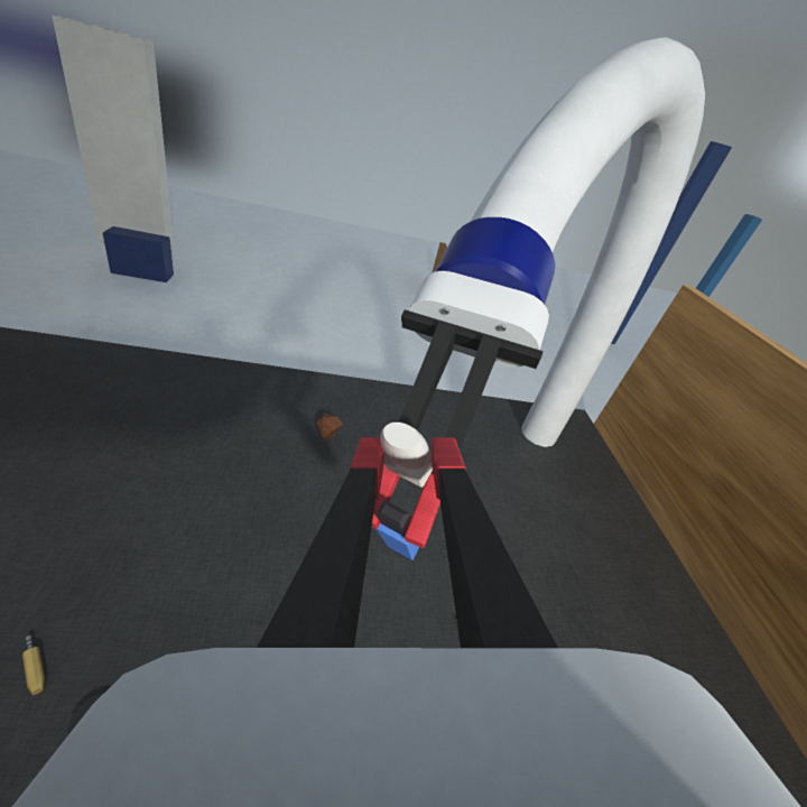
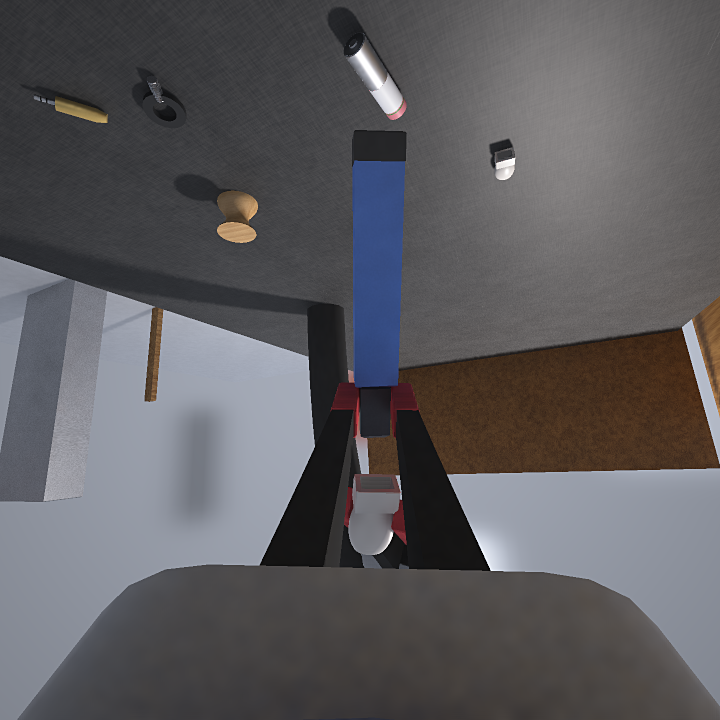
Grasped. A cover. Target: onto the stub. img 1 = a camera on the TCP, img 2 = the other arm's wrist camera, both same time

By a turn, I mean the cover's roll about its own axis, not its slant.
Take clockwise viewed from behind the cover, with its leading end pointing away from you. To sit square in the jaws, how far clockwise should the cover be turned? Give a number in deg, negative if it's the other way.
-30
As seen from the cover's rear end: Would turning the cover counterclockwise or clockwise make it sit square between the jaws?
counterclockwise
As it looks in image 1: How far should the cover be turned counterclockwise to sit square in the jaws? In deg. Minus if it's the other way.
30
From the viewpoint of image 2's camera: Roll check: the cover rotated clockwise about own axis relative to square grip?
no
